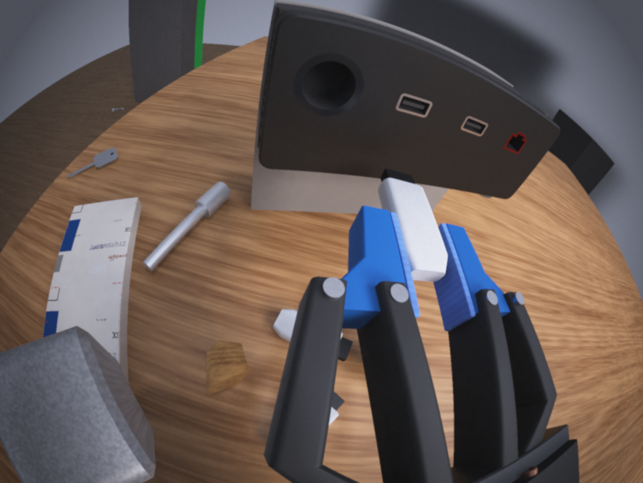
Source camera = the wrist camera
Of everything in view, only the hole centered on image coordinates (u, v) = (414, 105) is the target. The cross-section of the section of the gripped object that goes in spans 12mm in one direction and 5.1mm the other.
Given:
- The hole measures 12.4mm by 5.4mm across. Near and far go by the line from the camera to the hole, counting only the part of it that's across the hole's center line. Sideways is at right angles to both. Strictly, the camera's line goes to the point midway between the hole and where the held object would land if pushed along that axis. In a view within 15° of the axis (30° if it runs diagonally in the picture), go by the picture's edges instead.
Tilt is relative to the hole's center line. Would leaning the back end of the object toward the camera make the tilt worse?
Yes
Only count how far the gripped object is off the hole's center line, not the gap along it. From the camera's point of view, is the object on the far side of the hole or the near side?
The far side
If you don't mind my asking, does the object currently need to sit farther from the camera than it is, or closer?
closer
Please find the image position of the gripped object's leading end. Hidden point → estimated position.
[396, 176]
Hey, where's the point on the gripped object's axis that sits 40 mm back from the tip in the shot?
[423, 264]
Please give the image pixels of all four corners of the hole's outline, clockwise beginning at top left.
[403, 95], [430, 103], [424, 115], [397, 108]
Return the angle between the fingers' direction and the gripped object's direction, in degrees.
0°
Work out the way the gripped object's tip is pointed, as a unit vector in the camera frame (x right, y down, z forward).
[-0.02, -0.80, 0.61]
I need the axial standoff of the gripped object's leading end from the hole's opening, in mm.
12.4 mm
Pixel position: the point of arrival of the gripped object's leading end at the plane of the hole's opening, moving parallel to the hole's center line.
[386, 157]
